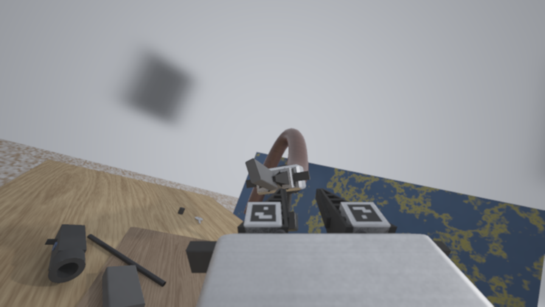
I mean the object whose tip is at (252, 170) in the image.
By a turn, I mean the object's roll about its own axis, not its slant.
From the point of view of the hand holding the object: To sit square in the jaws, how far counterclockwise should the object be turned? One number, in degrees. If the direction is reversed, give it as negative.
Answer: 16.9
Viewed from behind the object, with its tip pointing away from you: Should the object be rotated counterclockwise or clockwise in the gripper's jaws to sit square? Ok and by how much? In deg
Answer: 16.9° counterclockwise
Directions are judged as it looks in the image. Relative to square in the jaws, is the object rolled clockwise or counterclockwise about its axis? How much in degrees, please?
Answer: 16.9° counterclockwise
